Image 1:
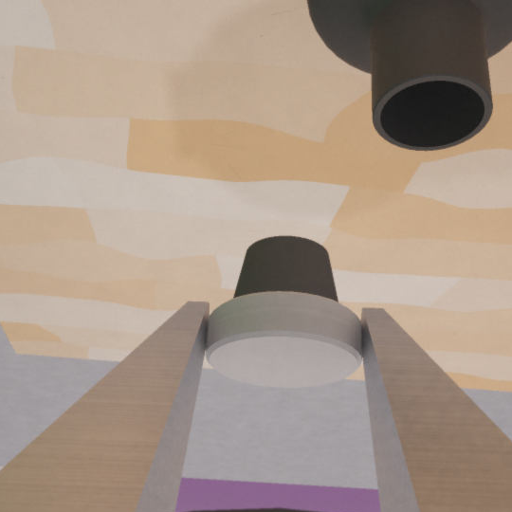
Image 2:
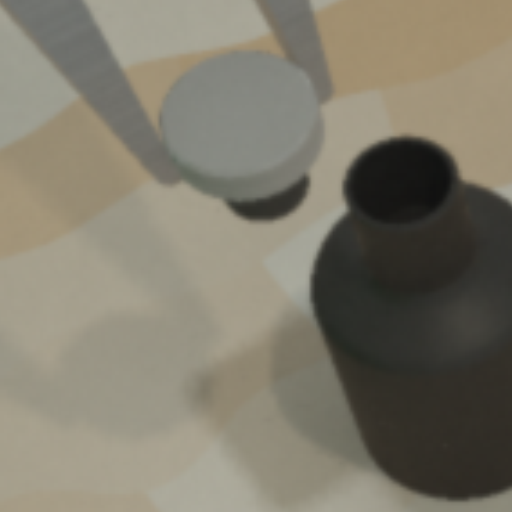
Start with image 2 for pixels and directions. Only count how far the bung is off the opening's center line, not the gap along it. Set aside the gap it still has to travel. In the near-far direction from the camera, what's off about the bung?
It's too near the camera.

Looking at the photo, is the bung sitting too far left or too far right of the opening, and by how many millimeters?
Too far left, 34 mm

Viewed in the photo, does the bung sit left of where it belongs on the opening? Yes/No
Yes
